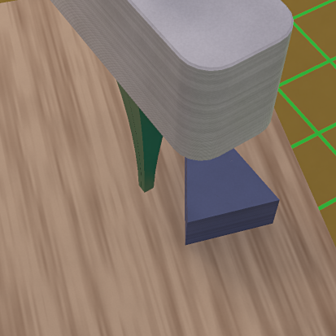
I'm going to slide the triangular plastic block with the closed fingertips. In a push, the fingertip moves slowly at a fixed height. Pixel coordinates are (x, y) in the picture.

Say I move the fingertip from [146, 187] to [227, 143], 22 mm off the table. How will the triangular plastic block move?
It slides, and turns clockwise by about 35° (seen from above).
